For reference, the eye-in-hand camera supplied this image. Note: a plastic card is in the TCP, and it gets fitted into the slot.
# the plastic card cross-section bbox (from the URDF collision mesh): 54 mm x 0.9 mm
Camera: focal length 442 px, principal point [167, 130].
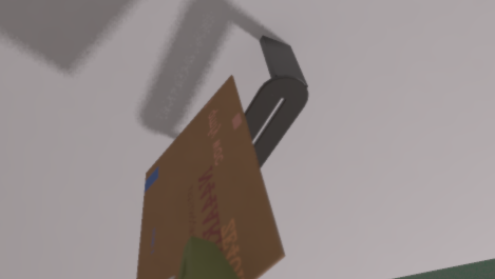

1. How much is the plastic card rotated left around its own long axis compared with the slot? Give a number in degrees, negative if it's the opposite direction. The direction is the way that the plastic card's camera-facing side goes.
-15
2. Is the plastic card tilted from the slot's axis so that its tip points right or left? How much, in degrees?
2° left
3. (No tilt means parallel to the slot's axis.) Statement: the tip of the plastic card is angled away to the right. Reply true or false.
false
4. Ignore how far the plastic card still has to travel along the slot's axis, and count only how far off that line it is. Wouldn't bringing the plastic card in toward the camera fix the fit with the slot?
No
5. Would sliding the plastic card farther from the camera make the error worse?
No
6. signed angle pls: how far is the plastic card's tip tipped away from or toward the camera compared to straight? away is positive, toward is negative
+7°
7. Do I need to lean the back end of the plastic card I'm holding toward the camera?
No.
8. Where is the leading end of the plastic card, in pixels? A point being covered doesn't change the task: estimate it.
[186, 127]
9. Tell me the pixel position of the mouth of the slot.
[249, 150]
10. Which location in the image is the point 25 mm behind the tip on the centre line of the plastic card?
[188, 164]
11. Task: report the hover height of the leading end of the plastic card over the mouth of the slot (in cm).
0.41
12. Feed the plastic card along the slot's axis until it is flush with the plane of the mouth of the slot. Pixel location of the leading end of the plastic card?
[186, 120]
